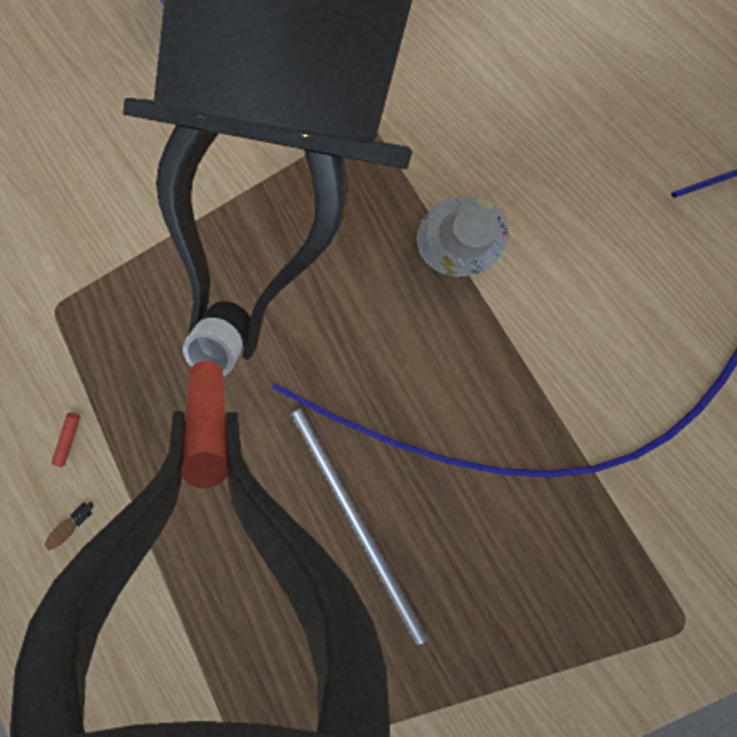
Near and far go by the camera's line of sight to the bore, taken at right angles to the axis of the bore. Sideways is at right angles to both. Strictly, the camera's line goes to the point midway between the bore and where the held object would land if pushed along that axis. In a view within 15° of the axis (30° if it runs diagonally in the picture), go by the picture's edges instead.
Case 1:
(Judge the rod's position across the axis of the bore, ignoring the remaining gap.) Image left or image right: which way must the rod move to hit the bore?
Image left
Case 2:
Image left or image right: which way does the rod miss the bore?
Image right
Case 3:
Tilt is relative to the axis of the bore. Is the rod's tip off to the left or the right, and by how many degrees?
The left, 17°
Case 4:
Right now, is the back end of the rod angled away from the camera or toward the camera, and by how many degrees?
Toward the camera, 14 degrees
